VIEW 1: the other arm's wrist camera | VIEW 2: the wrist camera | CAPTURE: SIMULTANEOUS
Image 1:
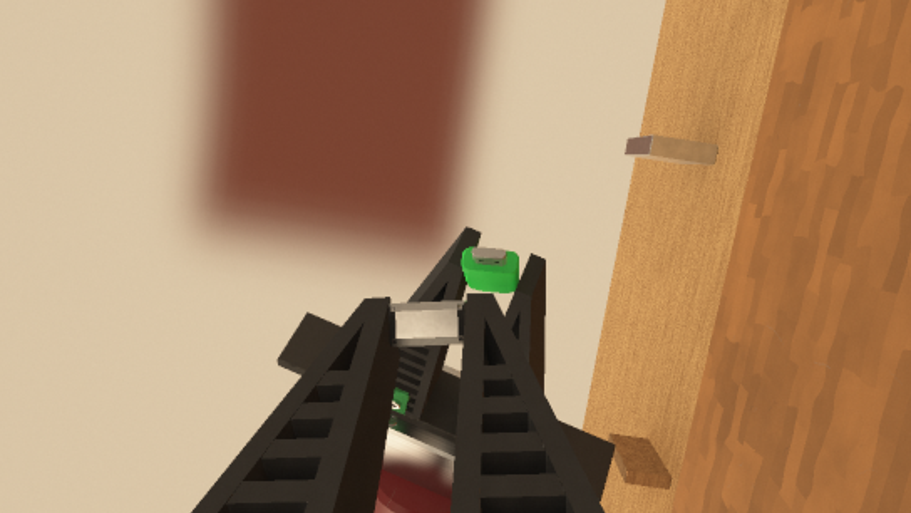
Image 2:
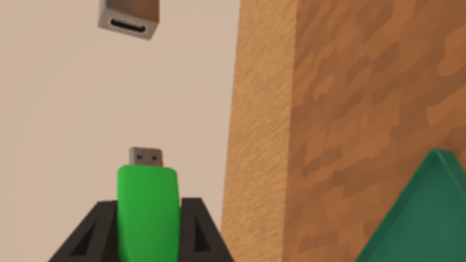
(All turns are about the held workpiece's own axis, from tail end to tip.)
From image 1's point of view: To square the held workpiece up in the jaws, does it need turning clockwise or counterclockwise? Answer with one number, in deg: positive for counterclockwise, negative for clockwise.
-17
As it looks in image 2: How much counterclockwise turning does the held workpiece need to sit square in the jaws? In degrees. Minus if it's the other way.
17
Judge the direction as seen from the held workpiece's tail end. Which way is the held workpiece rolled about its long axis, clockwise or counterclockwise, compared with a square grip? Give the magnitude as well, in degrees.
clockwise, 17°
